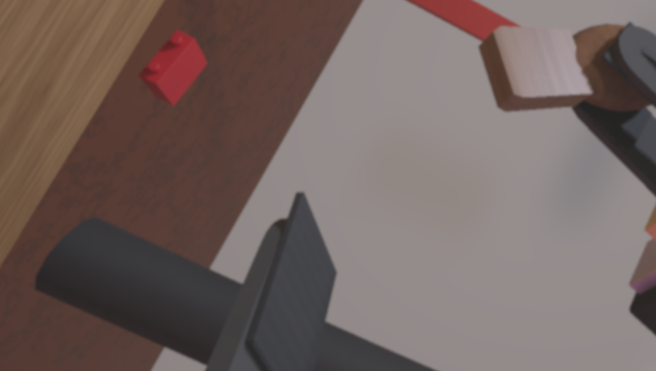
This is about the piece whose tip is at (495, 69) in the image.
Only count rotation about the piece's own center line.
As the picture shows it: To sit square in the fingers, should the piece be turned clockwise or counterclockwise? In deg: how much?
6° counterclockwise

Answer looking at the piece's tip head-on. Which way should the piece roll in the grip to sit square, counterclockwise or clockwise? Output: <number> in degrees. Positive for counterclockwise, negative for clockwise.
6

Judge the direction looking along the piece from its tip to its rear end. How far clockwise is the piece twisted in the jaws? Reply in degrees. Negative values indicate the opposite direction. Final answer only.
6

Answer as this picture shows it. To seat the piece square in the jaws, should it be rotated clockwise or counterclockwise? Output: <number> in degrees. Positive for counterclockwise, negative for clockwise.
6
